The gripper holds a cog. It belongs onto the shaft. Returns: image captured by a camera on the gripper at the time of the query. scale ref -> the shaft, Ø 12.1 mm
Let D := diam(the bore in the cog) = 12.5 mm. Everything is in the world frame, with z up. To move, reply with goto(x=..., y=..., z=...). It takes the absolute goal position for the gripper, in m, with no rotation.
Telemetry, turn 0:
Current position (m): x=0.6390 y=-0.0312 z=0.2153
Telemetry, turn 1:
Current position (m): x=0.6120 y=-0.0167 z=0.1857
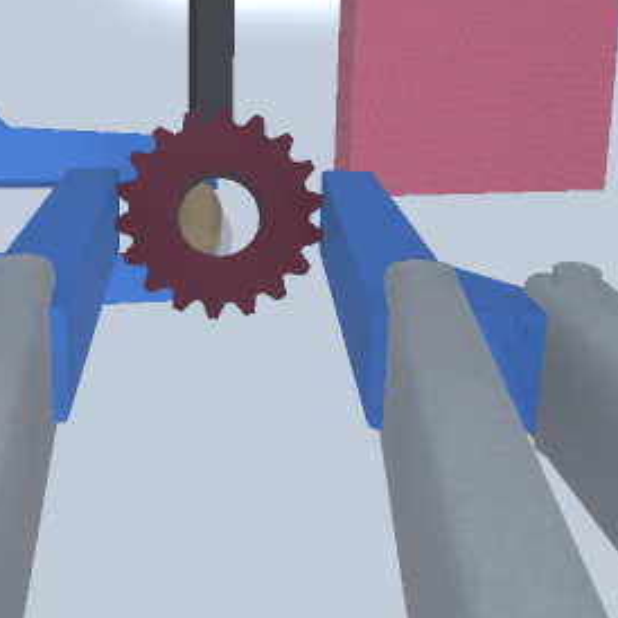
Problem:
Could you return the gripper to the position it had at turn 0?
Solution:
goto(x=0.6390, y=-0.0312, z=0.2153)
